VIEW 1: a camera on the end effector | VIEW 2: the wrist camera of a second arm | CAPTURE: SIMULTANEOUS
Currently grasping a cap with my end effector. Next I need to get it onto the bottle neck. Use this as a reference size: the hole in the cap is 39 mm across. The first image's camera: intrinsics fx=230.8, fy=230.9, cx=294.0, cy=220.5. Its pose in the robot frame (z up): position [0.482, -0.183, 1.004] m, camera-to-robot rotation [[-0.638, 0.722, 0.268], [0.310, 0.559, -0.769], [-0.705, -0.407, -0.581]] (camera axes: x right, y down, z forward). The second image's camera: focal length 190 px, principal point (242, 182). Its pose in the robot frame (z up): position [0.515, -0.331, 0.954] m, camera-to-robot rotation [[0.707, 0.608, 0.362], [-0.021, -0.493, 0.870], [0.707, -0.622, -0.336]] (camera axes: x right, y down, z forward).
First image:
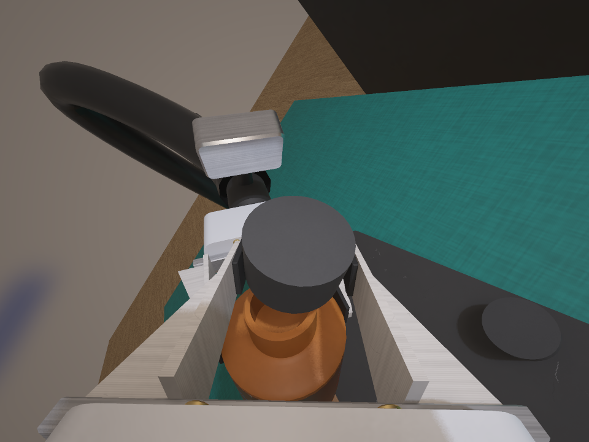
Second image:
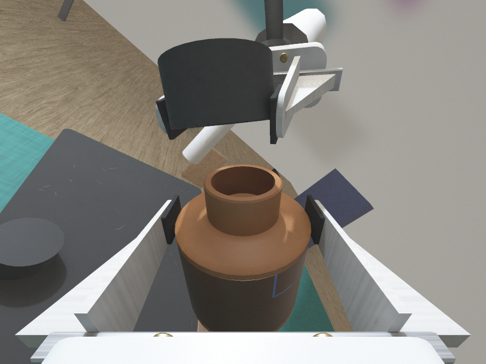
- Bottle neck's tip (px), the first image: (280, 302)
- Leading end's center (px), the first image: (293, 265)
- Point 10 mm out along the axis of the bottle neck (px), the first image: (278, 290)
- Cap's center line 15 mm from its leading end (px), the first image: (297, 245)
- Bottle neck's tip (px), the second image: (243, 179)
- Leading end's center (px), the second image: (224, 124)
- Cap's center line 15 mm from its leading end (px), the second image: (219, 84)
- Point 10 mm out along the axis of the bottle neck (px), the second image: (243, 159)
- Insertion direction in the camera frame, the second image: [0.00, 0.87, 0.48]
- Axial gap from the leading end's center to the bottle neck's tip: 25.5 mm
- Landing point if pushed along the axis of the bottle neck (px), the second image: (226, 178)
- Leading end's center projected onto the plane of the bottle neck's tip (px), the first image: (295, 299)
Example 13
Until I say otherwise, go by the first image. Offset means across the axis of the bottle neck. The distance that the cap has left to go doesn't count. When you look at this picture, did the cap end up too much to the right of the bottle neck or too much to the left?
right
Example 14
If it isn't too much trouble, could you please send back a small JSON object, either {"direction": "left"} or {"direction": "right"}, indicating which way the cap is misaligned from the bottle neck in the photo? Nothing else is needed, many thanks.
{"direction": "right"}
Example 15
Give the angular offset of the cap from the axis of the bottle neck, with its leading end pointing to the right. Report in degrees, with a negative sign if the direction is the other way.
-8
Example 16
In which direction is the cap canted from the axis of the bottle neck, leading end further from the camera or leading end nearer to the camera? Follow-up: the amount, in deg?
11 deg further
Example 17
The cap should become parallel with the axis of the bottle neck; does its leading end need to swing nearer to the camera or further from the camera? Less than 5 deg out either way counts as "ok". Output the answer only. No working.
Nearer
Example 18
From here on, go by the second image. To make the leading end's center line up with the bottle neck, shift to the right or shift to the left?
Right
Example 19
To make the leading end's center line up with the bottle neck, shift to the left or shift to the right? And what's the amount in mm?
7.7 mm right
